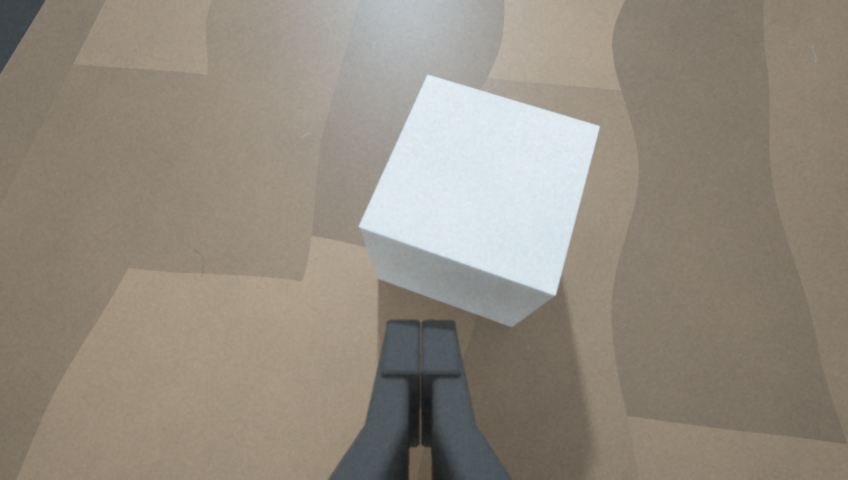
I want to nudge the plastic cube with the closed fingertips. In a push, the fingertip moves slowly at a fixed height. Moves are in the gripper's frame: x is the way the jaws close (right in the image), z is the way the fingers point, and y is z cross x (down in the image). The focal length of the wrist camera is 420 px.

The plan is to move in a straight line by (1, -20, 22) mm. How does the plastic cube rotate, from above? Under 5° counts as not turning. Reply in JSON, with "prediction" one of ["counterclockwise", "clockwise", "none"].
{"prediction": "clockwise"}

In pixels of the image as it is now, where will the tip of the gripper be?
(425, 242)

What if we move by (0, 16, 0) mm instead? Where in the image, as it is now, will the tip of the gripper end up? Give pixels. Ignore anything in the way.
(420, 402)
